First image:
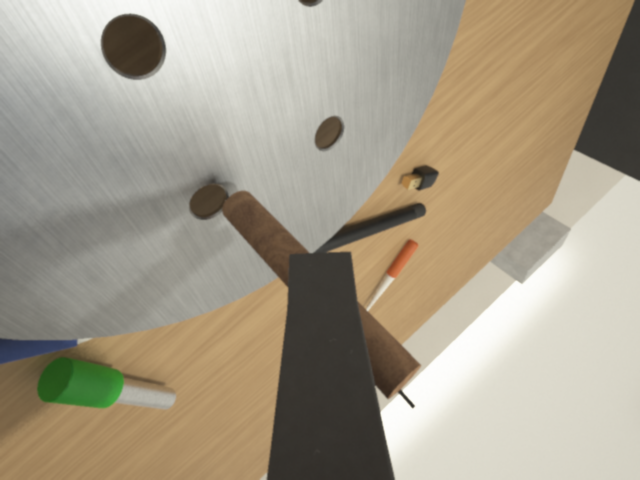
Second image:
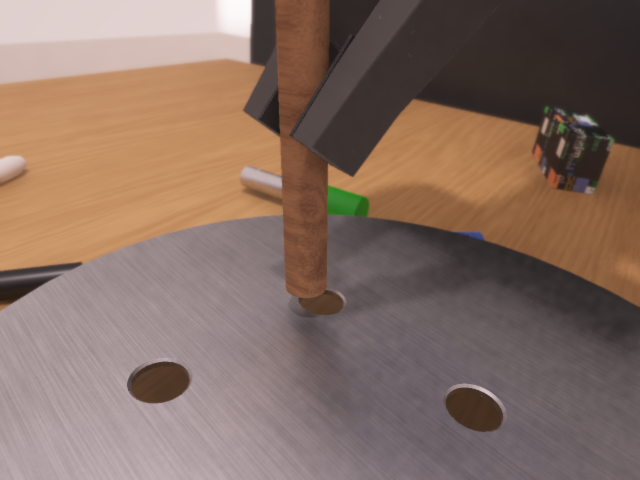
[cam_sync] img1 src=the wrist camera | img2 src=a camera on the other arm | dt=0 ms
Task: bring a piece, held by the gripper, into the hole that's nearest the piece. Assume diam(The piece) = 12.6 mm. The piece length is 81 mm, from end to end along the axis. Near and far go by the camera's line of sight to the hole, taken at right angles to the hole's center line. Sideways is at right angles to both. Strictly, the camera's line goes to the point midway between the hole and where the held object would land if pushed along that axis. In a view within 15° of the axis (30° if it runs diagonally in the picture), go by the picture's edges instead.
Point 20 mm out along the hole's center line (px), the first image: [235, 234]
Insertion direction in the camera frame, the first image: [-0.60, -0.59, 0.54]
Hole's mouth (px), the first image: [209, 202]
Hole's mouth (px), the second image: [322, 300]
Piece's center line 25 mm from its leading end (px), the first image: [278, 248]
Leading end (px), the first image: [237, 205]
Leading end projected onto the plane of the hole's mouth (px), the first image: [227, 193]
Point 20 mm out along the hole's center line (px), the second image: [328, 246]

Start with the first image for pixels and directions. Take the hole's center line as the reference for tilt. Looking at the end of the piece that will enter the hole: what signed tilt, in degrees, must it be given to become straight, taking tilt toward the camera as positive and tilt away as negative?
-5°

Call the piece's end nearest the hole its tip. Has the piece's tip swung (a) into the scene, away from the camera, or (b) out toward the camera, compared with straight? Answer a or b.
b
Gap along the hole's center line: 8.1 mm
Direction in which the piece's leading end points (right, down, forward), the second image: [0.00, 0.88, 0.47]
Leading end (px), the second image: [306, 286]
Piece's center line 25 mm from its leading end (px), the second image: [305, 211]
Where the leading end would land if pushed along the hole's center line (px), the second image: [304, 307]
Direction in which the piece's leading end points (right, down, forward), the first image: [-0.64, -0.61, 0.46]

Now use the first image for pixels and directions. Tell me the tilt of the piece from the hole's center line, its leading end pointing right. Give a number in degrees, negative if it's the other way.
-1

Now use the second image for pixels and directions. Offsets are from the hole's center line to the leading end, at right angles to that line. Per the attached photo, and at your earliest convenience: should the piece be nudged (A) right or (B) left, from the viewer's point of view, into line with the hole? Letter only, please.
A

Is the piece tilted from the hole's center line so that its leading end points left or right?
Right

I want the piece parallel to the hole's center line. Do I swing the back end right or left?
Right
